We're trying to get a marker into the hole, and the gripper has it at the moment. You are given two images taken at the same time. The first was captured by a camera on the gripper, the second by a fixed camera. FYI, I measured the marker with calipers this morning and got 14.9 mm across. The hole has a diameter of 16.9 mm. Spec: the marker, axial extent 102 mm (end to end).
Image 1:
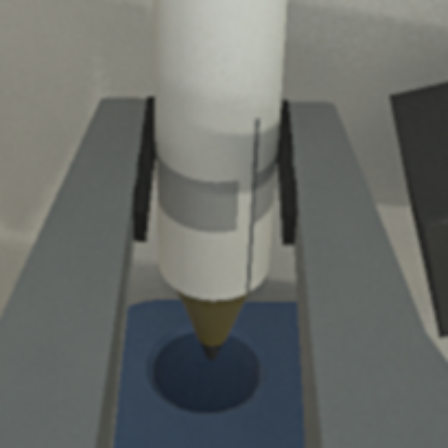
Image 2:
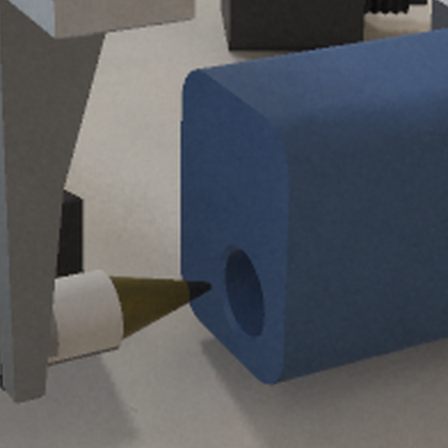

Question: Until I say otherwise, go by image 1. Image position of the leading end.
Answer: (211, 356)

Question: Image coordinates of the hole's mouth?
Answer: (206, 366)

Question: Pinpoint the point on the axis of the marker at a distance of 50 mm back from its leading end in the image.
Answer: (218, 84)

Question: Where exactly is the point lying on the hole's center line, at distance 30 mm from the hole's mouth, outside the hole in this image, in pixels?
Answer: (209, 230)

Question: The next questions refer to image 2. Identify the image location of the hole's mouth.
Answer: (240, 294)

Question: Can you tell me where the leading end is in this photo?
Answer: (210, 285)

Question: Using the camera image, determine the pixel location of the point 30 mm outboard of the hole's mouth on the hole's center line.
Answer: (93, 329)

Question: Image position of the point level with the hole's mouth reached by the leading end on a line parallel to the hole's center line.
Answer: (239, 279)

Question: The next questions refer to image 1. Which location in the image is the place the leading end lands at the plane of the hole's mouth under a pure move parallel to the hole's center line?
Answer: (210, 381)

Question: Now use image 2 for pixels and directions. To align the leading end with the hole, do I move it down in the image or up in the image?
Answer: down

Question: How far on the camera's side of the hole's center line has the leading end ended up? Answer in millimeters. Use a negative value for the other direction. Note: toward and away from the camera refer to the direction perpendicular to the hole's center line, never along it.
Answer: 0.9

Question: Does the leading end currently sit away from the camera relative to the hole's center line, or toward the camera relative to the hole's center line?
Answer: toward
